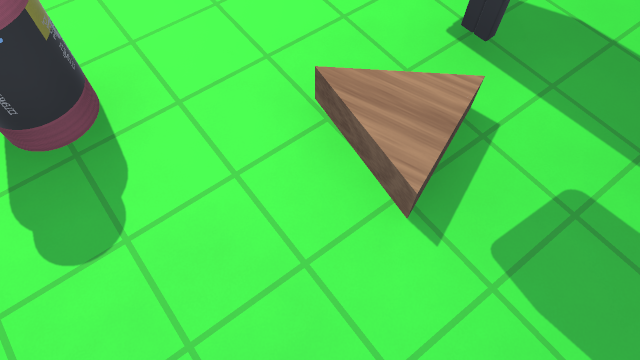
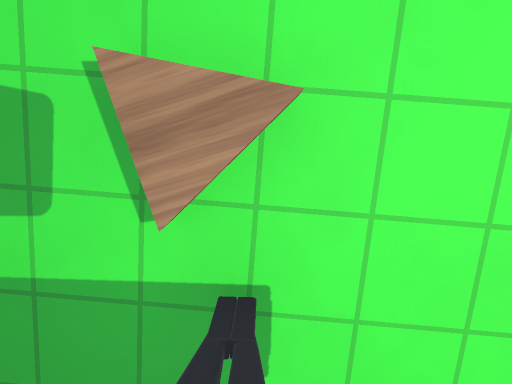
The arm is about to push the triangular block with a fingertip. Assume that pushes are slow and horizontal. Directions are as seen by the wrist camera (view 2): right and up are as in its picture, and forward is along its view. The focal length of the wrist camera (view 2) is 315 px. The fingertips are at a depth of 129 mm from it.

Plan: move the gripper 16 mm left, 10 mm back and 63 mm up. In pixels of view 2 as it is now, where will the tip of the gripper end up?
[193, 148]

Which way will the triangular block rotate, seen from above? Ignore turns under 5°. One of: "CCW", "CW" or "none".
CW

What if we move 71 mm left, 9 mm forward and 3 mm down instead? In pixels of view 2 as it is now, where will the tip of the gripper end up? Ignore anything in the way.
[77, 304]

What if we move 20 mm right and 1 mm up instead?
[286, 302]

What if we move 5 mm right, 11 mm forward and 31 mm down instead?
[250, 364]

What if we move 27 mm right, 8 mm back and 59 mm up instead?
[307, 160]
